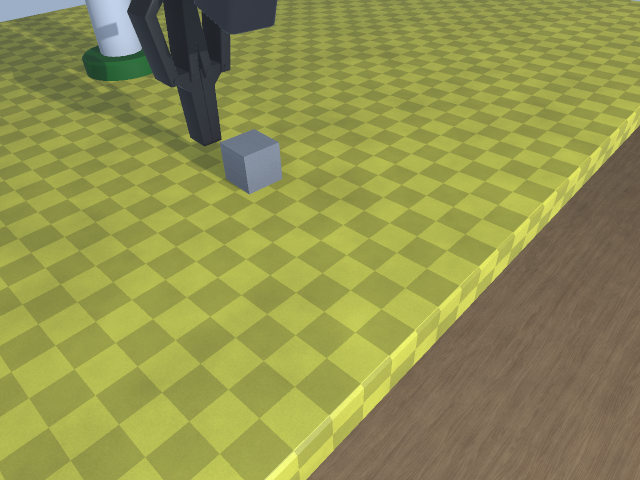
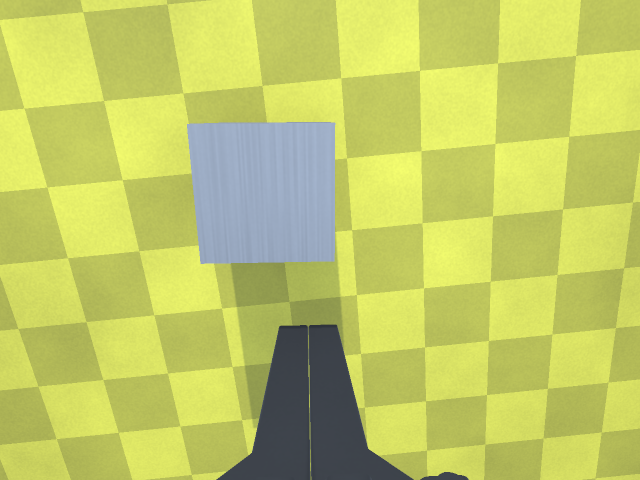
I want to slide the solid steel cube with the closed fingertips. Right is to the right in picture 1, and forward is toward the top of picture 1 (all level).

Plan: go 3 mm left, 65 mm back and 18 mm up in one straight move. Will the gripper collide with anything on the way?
No.
